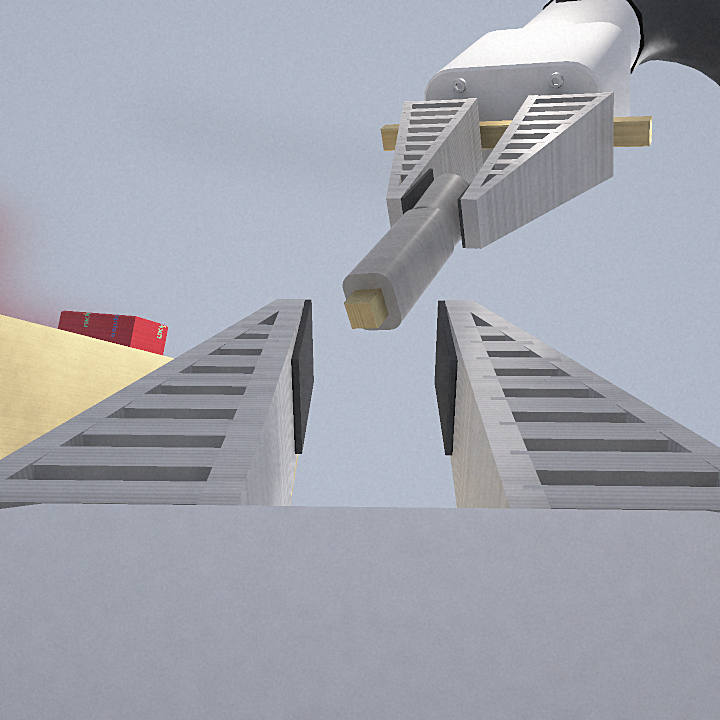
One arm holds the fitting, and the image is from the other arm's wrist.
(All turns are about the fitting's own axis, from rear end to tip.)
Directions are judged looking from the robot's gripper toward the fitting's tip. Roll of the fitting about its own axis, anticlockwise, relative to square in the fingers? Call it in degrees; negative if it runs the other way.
-7

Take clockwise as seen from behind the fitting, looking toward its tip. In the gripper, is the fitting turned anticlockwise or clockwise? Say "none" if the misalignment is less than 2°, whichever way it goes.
Clockwise

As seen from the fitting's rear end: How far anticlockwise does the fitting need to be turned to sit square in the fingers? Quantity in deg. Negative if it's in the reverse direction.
+7

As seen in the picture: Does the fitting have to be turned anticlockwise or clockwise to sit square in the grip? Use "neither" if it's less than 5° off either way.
Clockwise
